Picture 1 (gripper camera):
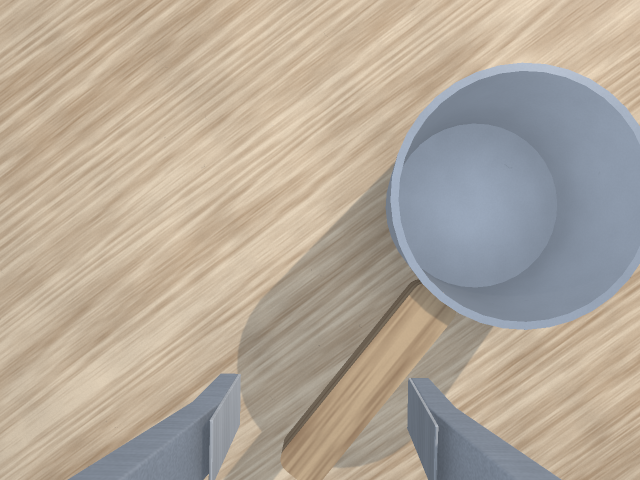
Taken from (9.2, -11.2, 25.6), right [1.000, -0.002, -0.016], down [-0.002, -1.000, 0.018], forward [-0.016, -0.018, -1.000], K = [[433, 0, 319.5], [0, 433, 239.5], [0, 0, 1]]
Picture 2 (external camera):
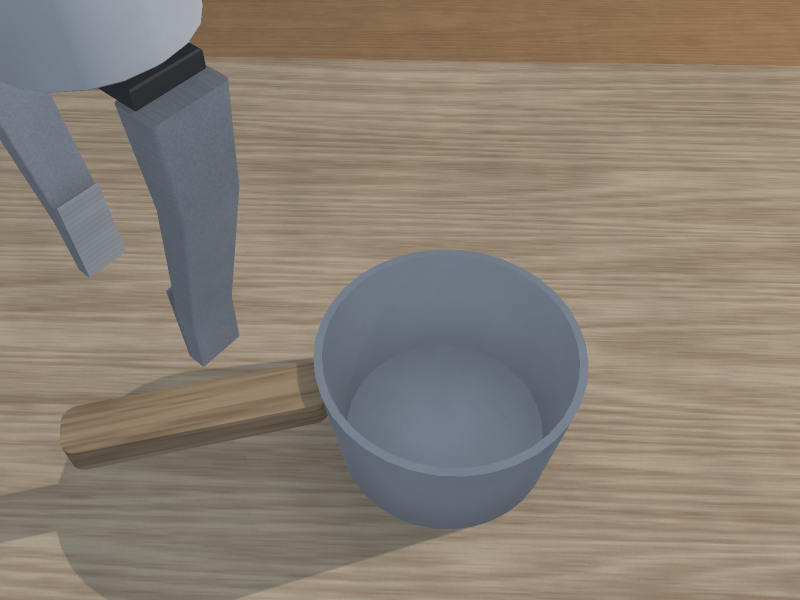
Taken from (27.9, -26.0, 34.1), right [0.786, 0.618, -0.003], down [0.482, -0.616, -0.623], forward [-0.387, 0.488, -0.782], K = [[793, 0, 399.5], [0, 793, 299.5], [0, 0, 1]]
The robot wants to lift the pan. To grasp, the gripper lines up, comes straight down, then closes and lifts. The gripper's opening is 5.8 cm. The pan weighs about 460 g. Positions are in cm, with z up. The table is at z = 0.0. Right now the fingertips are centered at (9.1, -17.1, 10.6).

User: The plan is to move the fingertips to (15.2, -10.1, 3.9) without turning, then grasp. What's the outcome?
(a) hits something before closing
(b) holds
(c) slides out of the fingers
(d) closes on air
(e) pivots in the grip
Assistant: a
